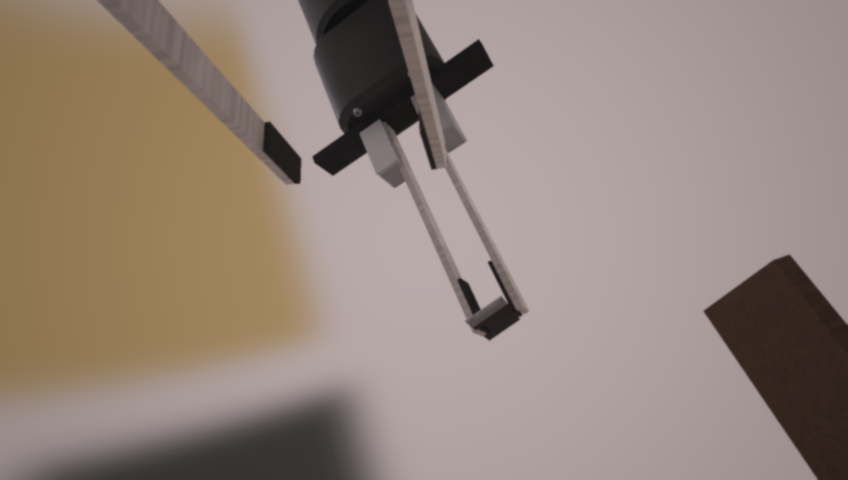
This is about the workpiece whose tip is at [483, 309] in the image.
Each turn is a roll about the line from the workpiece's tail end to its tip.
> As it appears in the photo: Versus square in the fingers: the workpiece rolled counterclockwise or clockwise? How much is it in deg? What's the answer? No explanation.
Counterclockwise, 8 deg
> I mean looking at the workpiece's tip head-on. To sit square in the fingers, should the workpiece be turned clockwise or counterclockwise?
Clockwise
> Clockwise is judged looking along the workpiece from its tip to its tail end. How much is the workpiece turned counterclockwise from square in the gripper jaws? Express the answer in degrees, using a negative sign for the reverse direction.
+8
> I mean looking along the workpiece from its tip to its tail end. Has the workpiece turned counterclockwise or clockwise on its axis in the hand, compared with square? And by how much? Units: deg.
Counterclockwise, 8 deg
